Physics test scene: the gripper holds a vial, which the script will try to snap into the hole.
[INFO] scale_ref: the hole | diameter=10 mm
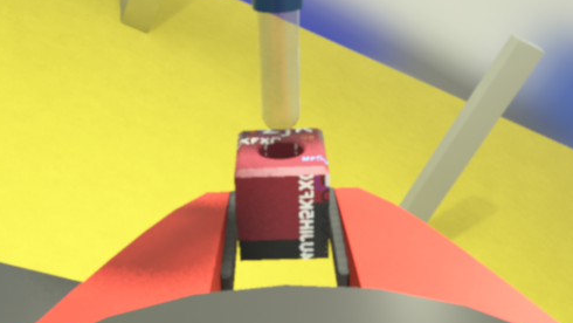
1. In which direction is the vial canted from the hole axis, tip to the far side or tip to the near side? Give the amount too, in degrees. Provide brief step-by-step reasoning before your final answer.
If it were straight, the vial would be seen about 68° from end-on
It's seen about 68° from end-on
Its back end leans 68 - 68 = 0°
Answer: 0°
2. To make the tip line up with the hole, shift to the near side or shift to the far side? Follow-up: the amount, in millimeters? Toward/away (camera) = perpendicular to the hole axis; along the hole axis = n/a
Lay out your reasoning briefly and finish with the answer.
Tip at (280, 129), hole at (281, 148)
Gap along the axis ≈ 1.2 mm
Pushed straight in, it lands at (281, 134)
Its miss has a component of 14.3 px to the far side
Scale that way ≈ 1.8 px/mm
Offset = 14.3 / 1.8 = 7.9 mm
Answer: Near side, 7.9 mm
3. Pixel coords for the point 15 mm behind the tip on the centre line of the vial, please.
(279, 63)
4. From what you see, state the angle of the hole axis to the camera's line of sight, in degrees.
66°
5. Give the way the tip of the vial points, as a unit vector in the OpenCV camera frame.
[0.04, 0.85, 0.53]
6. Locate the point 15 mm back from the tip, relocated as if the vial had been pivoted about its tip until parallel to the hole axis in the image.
(278, 63)
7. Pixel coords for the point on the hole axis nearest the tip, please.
(280, 143)
